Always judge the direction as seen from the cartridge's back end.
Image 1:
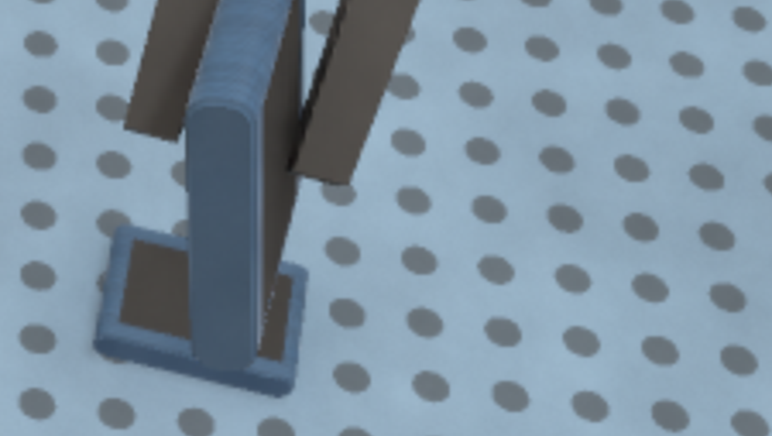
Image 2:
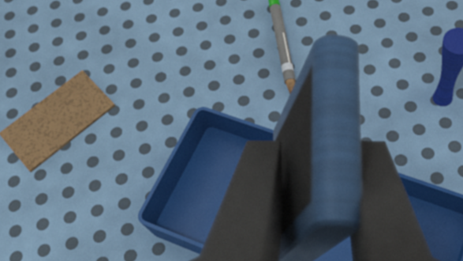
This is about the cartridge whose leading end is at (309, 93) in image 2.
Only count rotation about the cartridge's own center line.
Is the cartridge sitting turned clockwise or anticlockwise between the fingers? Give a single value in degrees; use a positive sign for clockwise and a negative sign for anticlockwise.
15
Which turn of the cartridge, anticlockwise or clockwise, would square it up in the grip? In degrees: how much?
15 deg anticlockwise
